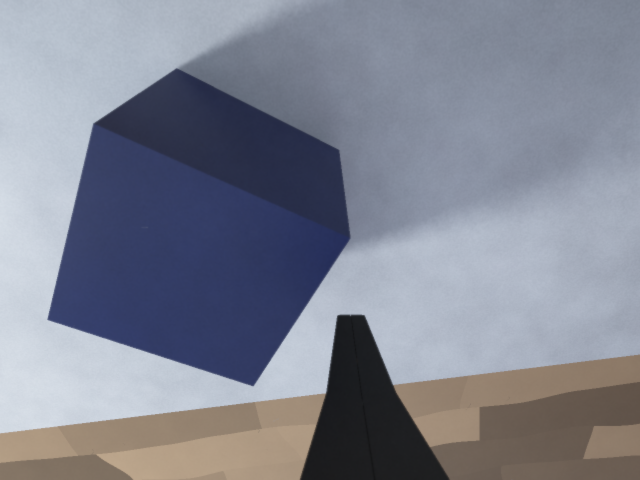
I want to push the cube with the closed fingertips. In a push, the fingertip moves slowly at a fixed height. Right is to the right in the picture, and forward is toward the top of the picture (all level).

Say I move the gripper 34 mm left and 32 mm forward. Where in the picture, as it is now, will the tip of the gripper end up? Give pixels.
(225, 227)

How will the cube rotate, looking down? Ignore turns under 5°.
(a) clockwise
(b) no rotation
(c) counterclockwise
c

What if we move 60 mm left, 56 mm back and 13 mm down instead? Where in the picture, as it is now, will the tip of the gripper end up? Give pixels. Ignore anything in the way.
(191, 402)

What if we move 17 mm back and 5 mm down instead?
(347, 347)

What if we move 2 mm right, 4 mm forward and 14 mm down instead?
(355, 280)

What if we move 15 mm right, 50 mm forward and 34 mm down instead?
(396, 120)

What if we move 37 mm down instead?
(343, 251)

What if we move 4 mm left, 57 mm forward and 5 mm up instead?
(341, 142)

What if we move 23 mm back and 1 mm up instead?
(347, 374)

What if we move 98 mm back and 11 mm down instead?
(340, 466)
